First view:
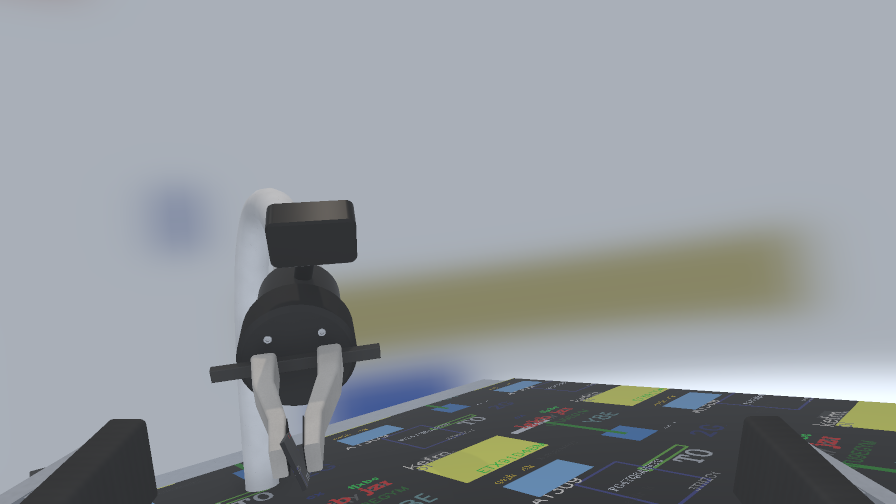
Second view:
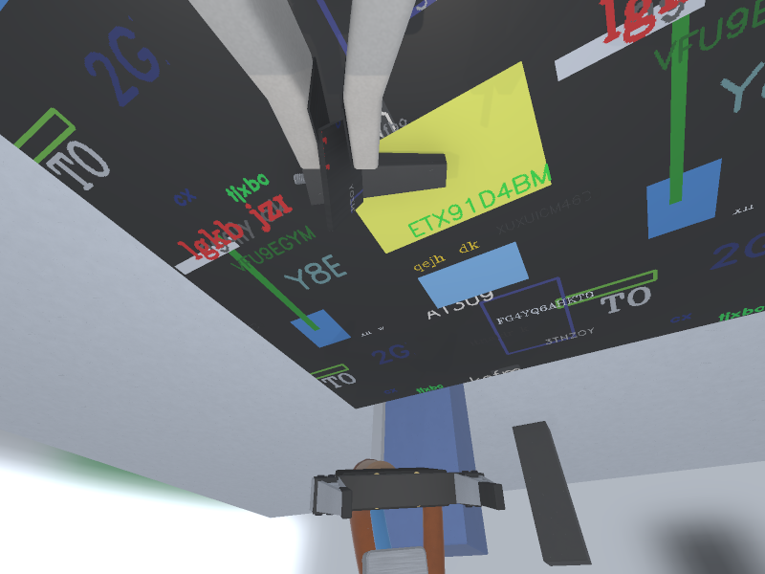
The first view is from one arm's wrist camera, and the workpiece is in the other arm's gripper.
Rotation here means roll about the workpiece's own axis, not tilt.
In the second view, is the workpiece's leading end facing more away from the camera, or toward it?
away
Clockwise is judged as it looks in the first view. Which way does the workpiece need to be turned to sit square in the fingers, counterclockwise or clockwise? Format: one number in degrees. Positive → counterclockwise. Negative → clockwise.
-21
